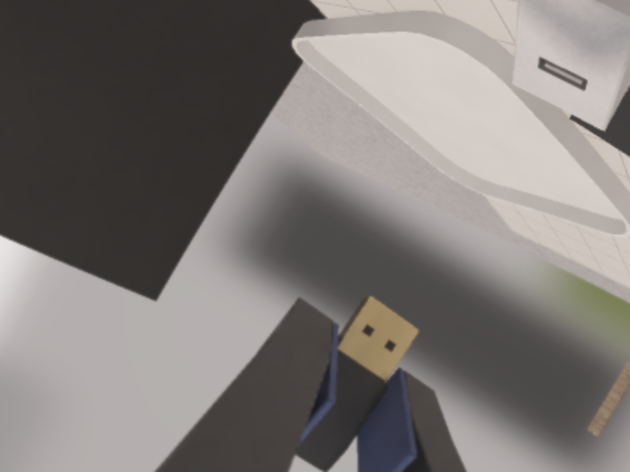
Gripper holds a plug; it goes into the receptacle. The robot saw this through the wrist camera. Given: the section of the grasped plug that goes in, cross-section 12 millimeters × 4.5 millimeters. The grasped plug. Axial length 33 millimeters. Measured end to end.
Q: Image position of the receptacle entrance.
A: (562, 73)
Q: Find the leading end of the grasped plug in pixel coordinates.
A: (392, 313)
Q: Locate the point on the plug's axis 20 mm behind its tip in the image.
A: (335, 399)
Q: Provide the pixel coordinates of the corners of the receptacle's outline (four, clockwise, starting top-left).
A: (539, 56), (588, 80), (585, 91), (537, 68)
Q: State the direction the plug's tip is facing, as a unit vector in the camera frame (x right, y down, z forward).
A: [0.55, -0.83, 0.09]
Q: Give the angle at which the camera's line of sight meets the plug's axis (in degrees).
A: 82.0
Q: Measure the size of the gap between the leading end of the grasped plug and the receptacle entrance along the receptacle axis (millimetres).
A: 68.6
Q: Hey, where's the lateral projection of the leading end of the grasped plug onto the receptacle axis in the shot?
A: (404, 324)
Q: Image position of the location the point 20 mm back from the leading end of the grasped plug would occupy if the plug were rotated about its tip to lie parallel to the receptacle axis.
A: (335, 398)
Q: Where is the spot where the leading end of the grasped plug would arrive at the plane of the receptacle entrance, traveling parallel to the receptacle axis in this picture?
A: (554, 57)
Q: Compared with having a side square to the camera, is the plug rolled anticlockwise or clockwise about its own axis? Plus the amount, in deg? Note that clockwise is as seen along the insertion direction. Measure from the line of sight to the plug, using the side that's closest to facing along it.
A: 15.4° clockwise
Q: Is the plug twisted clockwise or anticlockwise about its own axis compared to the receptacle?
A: clockwise
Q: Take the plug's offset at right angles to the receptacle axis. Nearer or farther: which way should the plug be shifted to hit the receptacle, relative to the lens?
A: Farther
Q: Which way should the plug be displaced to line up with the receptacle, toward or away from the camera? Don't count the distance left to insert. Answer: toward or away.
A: away
